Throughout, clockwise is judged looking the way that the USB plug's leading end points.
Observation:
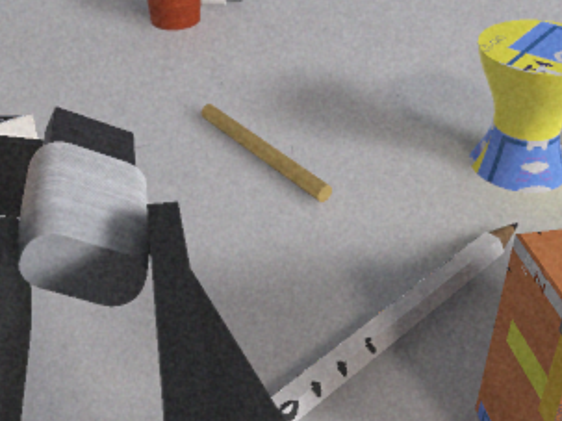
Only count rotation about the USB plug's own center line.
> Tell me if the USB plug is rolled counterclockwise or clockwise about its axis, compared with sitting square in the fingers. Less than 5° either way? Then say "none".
clockwise
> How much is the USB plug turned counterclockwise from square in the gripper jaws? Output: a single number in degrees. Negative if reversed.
-27
